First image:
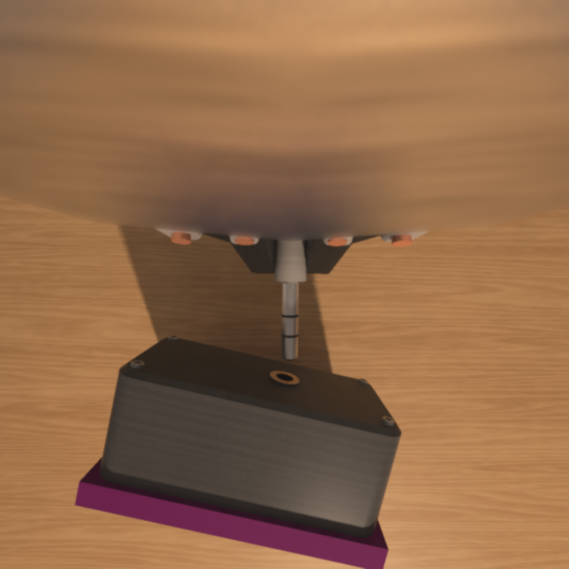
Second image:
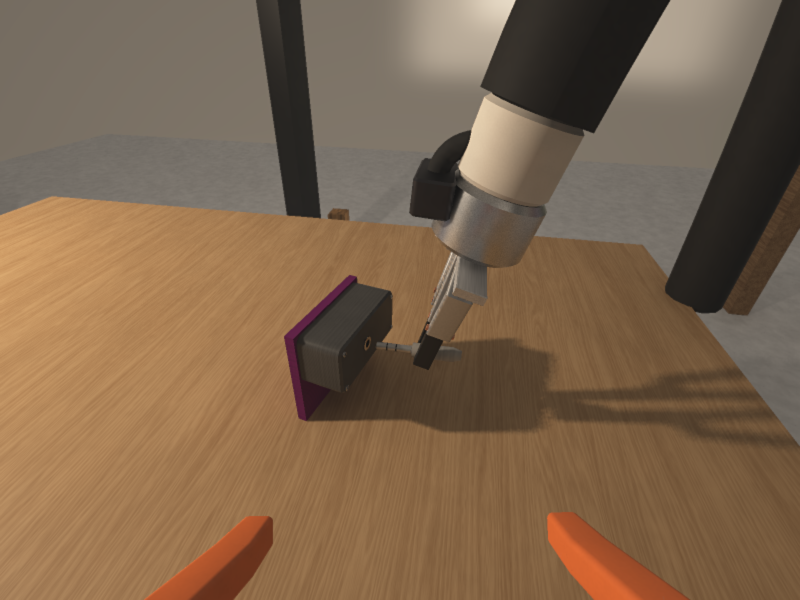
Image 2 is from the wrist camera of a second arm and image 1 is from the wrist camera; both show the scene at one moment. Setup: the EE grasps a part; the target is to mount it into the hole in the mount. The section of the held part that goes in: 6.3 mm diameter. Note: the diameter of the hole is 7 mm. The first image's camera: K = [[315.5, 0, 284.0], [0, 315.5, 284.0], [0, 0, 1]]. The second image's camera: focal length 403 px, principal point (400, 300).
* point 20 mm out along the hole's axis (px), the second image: (389, 349)
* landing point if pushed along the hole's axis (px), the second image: (367, 342)
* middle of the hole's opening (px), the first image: (284, 377)

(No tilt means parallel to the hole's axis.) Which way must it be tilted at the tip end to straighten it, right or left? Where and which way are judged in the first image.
left

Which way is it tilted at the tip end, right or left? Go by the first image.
right
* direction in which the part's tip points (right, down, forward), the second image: [-0.98, -0.10, 0.14]
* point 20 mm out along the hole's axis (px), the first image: (296, 327)
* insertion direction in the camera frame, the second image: [-0.92, -0.22, 0.31]
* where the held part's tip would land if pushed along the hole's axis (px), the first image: (284, 378)
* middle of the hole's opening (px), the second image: (367, 343)

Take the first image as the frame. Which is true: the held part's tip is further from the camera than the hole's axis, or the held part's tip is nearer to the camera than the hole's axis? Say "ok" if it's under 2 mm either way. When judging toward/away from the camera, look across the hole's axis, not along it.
ok
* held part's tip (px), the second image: (376, 345)
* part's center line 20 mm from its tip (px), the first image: (290, 307)
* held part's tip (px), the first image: (289, 359)

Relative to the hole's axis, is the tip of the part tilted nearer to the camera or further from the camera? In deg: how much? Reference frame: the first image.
further, 1°

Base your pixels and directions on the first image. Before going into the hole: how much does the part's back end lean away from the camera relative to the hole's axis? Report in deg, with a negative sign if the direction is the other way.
-1
